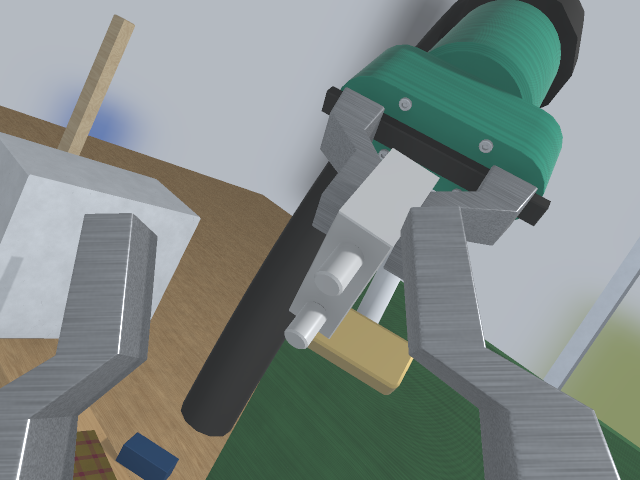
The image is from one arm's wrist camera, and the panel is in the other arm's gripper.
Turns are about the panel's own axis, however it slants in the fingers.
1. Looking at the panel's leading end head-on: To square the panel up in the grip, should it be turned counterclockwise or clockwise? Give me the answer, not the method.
Counterclockwise
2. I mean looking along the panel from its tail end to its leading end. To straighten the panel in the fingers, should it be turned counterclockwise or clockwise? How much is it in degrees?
5 degrees clockwise
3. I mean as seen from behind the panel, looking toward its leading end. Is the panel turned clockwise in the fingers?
No
